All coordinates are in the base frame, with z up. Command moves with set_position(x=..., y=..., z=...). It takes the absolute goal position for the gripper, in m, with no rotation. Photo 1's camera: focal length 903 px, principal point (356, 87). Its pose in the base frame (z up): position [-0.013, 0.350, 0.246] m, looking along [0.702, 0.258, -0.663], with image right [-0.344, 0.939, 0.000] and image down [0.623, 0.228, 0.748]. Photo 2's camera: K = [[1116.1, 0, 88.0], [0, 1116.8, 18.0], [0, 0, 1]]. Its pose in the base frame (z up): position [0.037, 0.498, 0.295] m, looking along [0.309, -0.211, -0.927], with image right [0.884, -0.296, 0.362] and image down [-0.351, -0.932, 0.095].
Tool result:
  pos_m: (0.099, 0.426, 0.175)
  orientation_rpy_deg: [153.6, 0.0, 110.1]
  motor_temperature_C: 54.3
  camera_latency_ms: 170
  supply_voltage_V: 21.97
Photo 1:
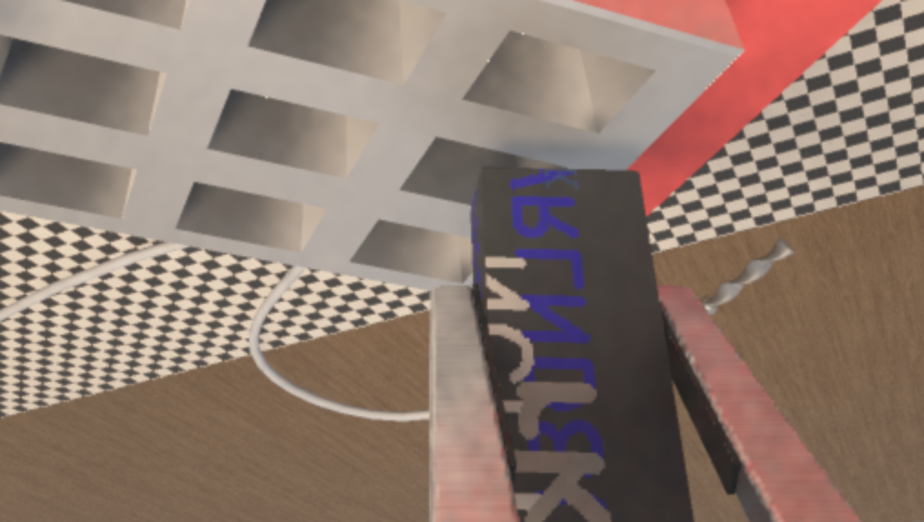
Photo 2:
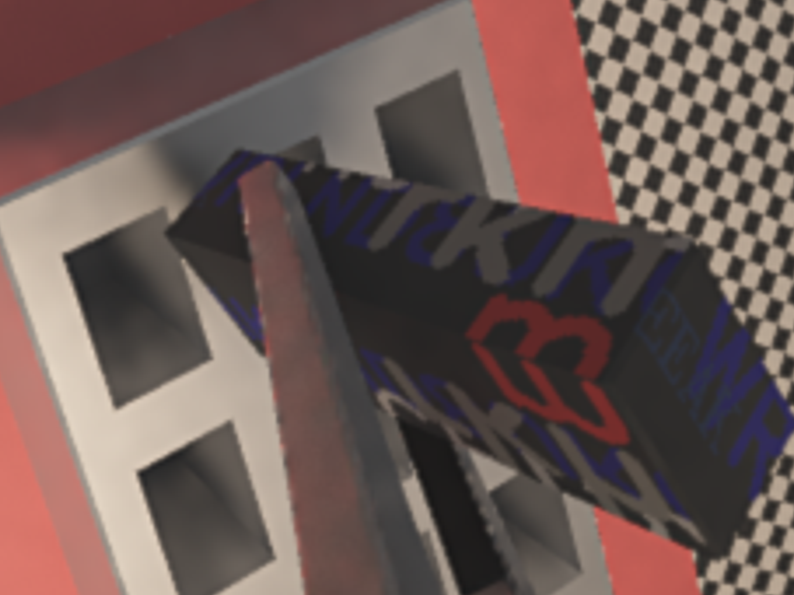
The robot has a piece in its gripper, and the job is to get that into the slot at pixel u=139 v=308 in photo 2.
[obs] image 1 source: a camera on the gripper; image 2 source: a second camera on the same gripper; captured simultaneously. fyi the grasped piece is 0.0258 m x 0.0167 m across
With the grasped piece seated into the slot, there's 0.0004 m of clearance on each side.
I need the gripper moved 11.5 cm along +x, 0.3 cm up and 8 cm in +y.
set_position(x=0.214, y=0.506, z=0.178)

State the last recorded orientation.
[153.6, 0.0, 110.1]

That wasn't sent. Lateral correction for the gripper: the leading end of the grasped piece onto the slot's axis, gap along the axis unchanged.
set_position(x=0.084, y=0.420, z=0.175)
